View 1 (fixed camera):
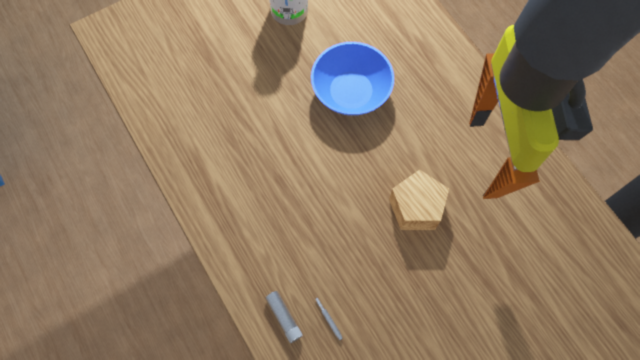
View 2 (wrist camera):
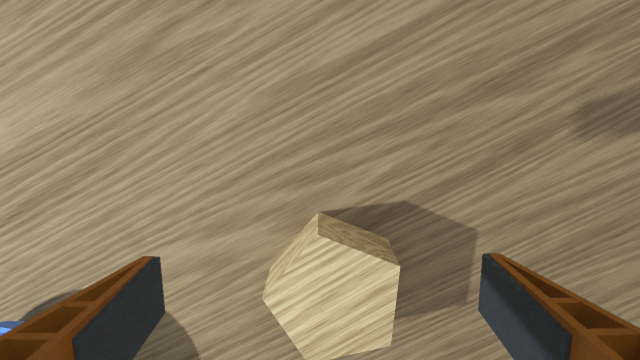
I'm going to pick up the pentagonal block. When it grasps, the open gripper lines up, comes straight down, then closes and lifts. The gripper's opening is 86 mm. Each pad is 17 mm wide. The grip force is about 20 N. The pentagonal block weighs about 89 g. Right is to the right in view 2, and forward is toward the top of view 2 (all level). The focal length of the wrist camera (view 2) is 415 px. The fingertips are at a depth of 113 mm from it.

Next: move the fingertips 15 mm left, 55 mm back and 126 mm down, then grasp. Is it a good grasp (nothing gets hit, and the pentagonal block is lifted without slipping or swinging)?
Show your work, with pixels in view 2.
Open fingertips: [223, 274] and [367, 273]
Their height above the table: 11 mm
Way in: a finger hits the pentagonal block at [375, 283].
Answer: No.

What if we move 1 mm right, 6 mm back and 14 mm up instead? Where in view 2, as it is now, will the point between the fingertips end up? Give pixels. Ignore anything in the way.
[325, 331]

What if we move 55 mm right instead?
[522, 283]

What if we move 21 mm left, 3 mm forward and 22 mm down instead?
[255, 244]
